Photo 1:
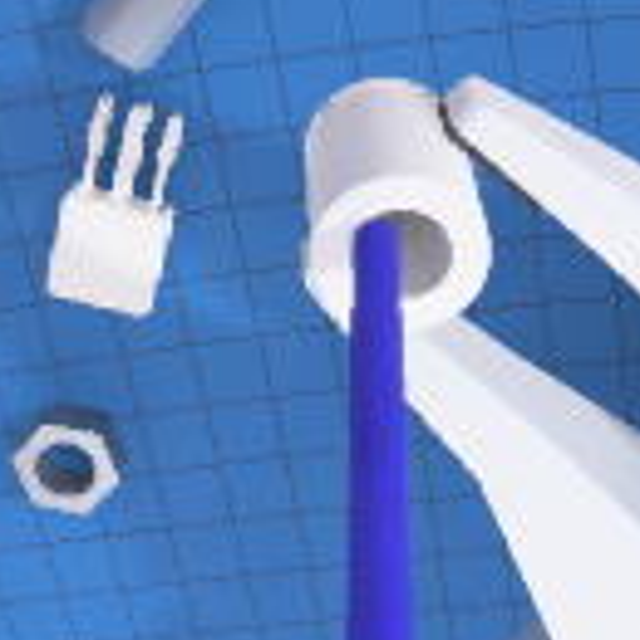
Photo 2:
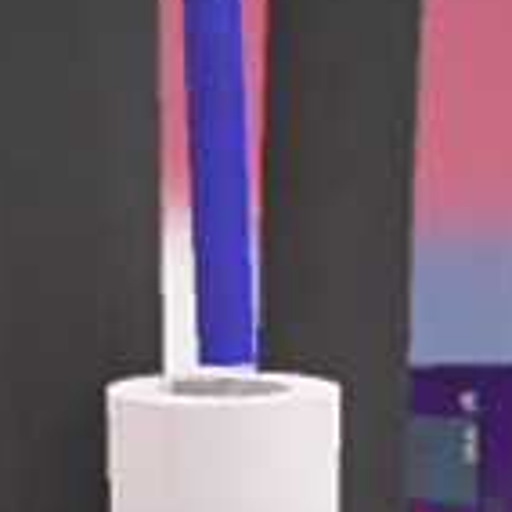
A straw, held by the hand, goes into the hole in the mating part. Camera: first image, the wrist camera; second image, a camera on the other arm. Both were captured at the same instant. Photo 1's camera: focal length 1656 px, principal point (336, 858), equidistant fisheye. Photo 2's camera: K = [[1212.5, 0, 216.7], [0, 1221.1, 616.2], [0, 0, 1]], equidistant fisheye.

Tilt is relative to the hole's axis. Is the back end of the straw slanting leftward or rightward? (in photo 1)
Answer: It slants leftward.
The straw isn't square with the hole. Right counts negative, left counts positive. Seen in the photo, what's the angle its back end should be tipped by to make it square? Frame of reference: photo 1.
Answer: -3°
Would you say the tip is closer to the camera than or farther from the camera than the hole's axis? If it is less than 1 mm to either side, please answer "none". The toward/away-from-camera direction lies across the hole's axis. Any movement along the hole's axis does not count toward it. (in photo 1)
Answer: closer
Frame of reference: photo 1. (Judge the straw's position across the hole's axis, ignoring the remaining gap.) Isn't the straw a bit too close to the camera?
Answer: Yes
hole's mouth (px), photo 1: (400, 255)
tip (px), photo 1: (375, 239)
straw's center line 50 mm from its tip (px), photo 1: (378, 470)
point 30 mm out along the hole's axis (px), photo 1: (419, 380)
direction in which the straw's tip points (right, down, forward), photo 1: [0.01, -0.74, 0.67]
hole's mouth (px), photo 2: (223, 387)
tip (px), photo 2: (226, 363)
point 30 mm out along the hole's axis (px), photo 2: (221, 66)
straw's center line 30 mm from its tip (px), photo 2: (213, 56)
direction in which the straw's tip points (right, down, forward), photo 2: [0.04, 0.96, 0.29]
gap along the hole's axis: 1.7 mm
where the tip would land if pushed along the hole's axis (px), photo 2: (226, 381)
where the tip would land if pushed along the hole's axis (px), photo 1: (375, 233)
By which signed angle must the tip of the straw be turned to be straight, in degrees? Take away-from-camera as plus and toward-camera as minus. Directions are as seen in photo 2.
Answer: +2°
